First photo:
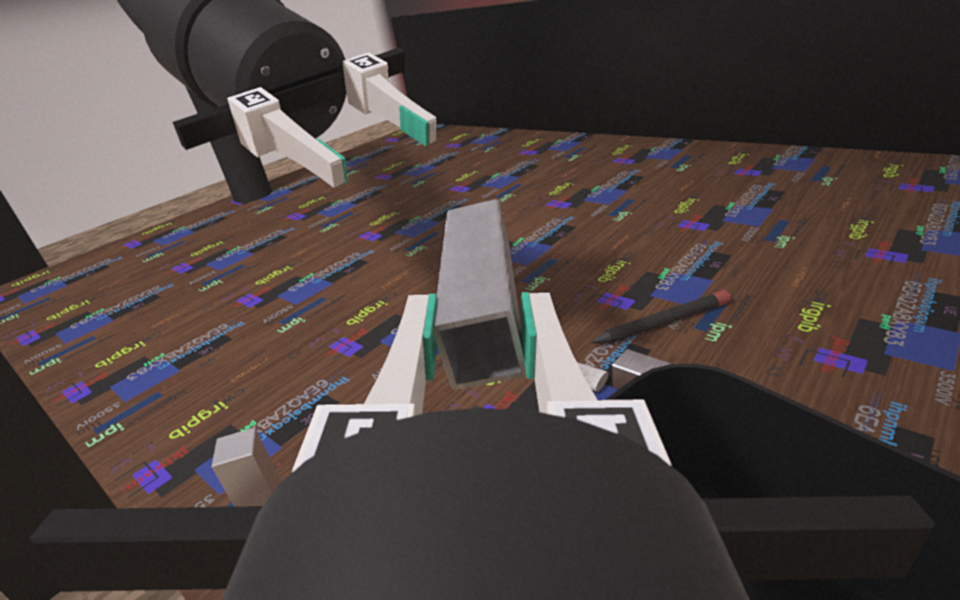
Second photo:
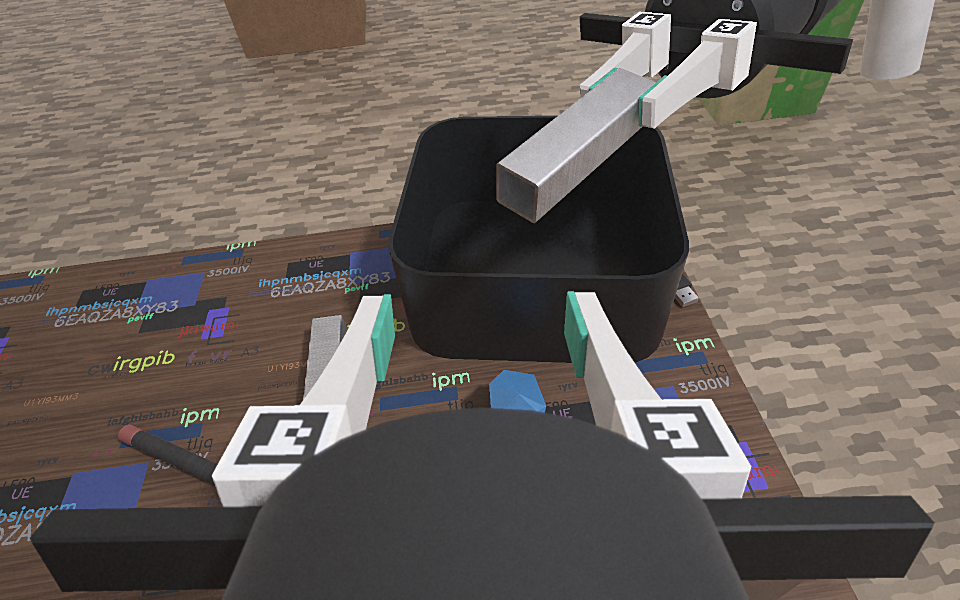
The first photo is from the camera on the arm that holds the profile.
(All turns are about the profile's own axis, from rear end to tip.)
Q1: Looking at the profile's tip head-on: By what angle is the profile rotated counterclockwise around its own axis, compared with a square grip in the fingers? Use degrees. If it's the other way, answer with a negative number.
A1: -13

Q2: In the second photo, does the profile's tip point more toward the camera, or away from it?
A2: Toward

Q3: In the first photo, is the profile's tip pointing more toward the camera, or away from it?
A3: Away
